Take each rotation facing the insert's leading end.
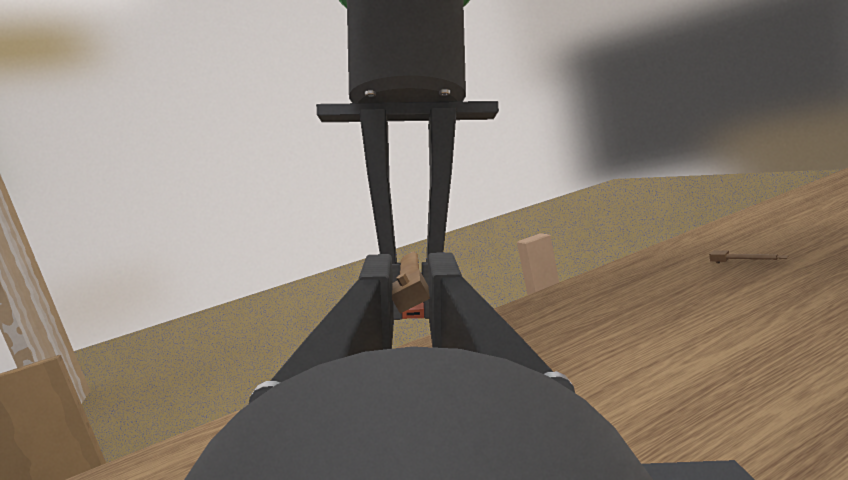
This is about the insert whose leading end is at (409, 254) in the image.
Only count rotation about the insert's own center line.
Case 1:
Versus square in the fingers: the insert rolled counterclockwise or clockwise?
clockwise

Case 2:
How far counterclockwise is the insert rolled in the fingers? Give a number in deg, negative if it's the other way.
-27
